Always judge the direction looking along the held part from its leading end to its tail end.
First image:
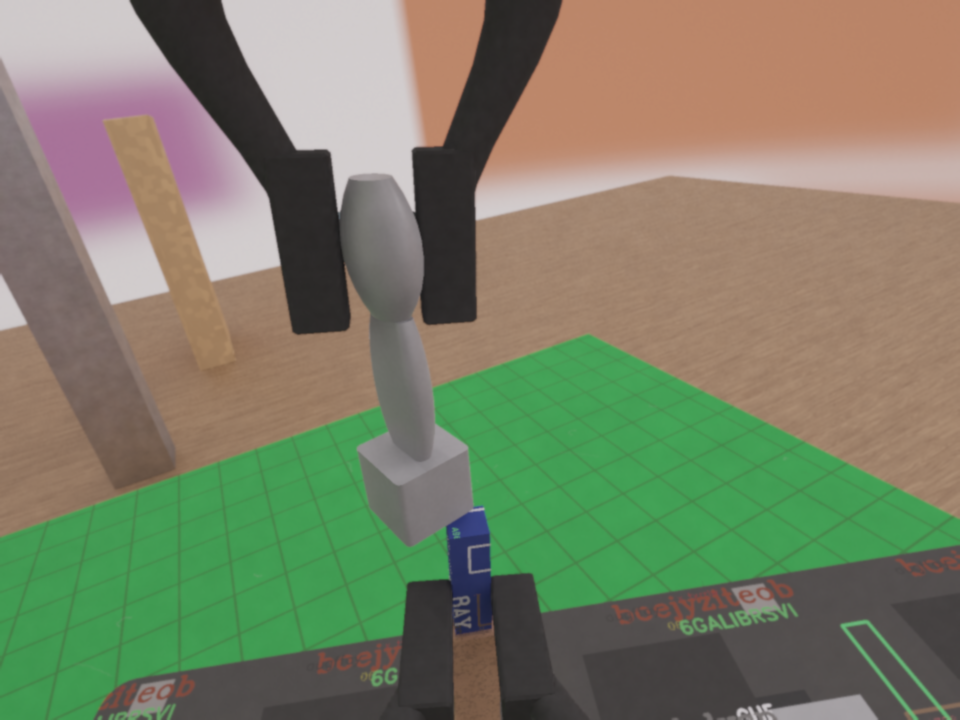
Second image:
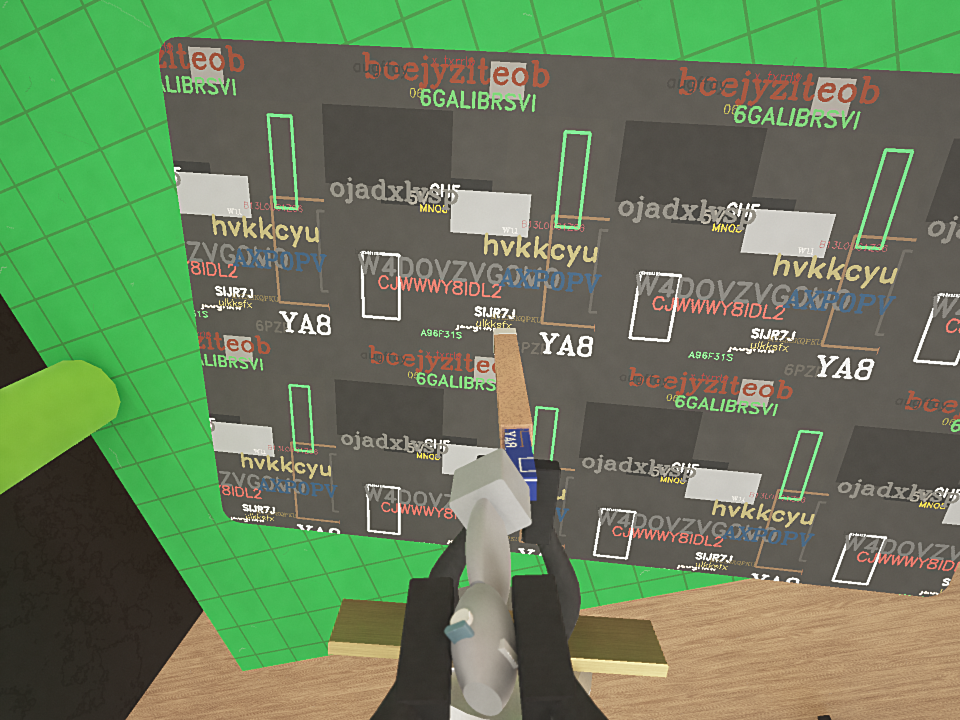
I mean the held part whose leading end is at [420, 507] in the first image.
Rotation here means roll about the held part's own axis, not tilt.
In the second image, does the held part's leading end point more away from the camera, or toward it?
Away
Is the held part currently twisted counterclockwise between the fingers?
No
